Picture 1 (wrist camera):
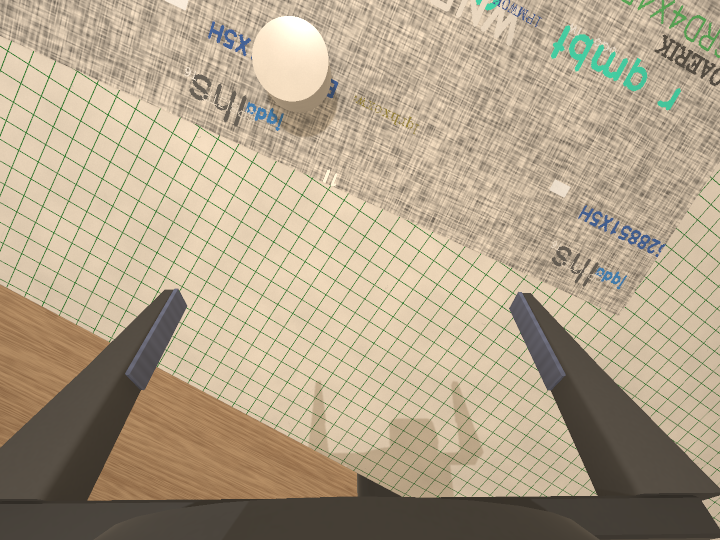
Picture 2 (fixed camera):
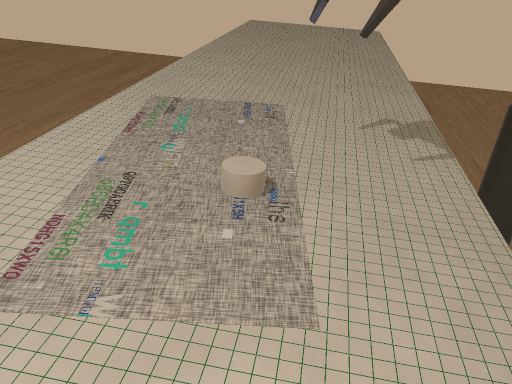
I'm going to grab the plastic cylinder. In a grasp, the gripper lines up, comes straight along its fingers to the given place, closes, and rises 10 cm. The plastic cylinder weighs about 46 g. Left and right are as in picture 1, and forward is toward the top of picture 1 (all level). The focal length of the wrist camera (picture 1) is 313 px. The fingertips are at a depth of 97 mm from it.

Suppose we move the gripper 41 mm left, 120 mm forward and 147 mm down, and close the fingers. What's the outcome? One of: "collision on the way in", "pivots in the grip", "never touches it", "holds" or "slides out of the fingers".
holds
